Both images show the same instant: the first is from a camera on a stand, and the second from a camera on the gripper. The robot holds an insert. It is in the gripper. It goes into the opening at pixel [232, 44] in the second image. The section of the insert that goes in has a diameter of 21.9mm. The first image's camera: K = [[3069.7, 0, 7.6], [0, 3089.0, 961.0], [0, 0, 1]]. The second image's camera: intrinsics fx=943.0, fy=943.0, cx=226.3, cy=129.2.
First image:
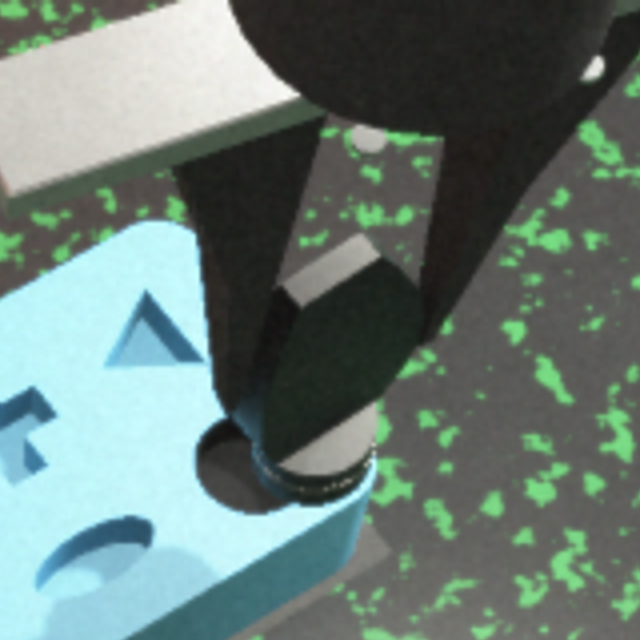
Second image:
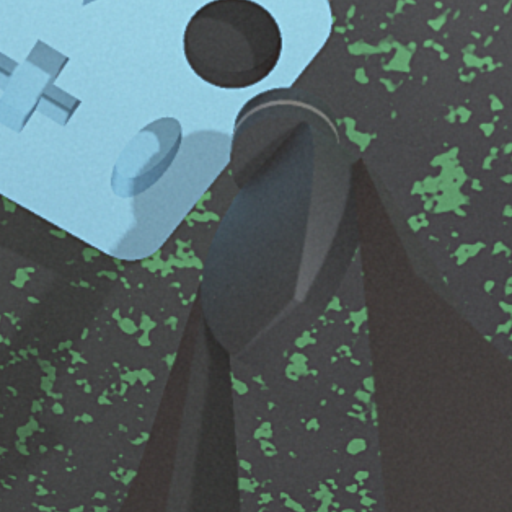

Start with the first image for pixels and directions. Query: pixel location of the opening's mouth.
(252, 463)
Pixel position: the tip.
(311, 455)
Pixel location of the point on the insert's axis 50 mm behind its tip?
(327, 304)
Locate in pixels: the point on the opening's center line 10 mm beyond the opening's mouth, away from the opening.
(259, 433)
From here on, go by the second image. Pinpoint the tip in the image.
(285, 130)
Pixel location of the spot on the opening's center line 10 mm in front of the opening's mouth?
(231, 61)
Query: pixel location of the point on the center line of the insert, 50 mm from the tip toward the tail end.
(279, 291)
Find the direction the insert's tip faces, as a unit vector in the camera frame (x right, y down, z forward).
[0.07, -0.53, 0.84]
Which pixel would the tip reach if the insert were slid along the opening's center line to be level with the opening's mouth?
(281, 83)
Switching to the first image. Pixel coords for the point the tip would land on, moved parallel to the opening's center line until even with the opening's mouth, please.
(294, 524)
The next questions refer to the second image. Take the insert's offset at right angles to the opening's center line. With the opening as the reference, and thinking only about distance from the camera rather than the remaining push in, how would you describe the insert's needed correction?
Closer to the camera
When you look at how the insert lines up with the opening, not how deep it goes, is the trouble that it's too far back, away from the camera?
Yes
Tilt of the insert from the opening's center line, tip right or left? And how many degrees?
right, 4°
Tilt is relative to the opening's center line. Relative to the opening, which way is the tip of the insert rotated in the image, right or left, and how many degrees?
Right, 4 degrees
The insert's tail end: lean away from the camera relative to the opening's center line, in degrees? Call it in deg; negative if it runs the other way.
5
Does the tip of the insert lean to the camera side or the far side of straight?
It leans to the camera side, by 5°.
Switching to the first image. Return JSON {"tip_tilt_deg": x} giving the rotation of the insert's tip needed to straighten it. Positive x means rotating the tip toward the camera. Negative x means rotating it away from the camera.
{"tip_tilt_deg": 4}
